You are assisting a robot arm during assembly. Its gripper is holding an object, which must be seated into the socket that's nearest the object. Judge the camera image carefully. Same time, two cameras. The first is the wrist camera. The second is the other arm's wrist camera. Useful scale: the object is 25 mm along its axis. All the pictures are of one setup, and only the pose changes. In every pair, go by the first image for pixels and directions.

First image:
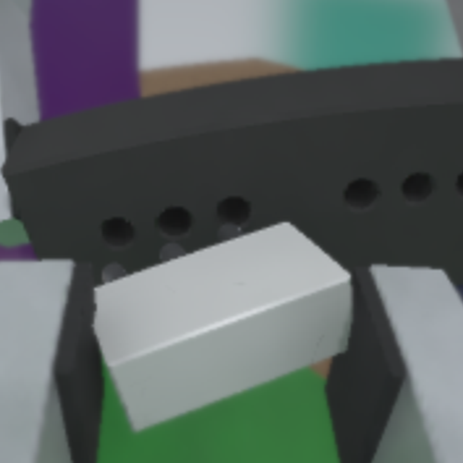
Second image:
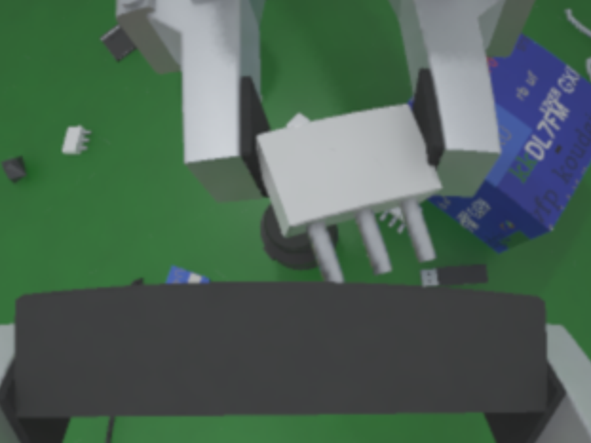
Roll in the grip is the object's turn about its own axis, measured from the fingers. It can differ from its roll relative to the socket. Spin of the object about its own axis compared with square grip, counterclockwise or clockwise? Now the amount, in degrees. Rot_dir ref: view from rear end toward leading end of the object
Counterclockwise, 14 deg

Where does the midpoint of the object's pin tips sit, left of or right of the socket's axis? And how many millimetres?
Left, 0.5 mm

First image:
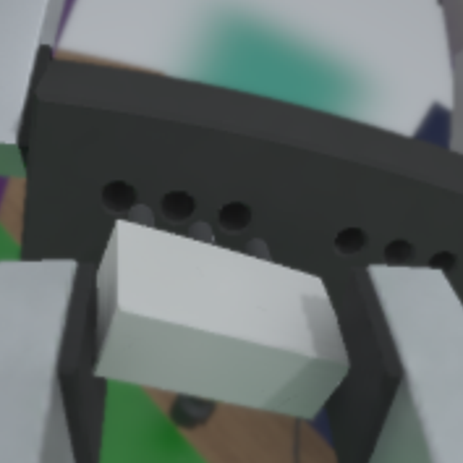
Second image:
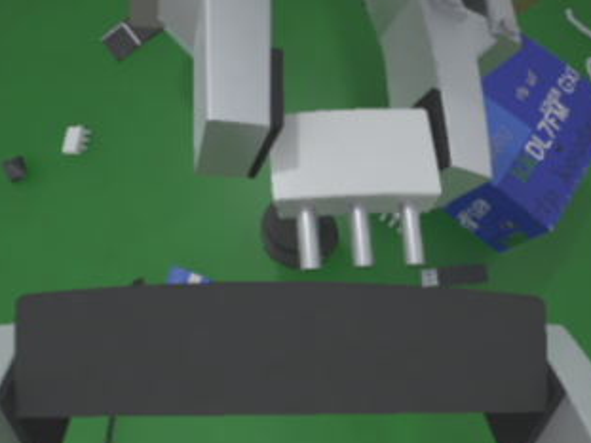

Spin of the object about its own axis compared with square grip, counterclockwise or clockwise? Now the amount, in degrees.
Clockwise, 21 deg

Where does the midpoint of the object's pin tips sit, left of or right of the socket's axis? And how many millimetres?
Right, 2.7 mm

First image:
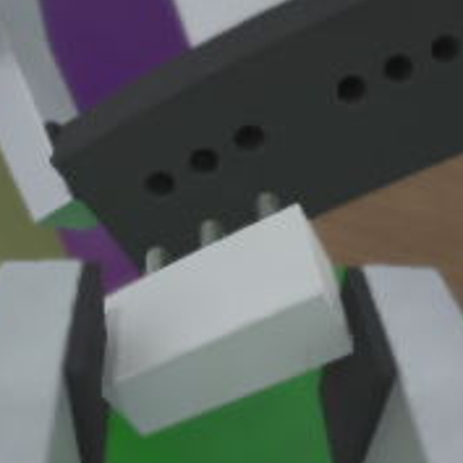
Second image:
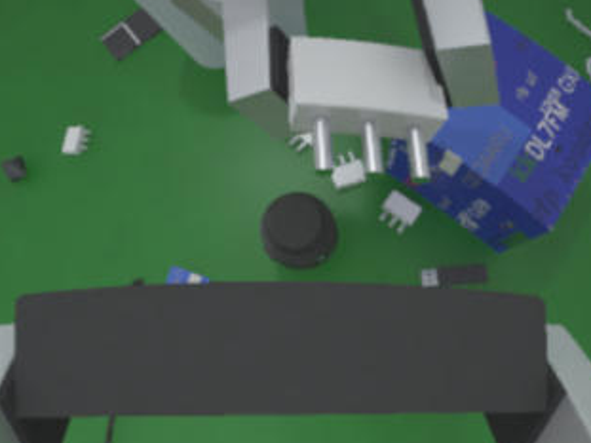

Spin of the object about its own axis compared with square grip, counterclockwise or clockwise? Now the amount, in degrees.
Counterclockwise, 32 deg

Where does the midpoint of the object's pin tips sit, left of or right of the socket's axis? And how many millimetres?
Right, 0.1 mm
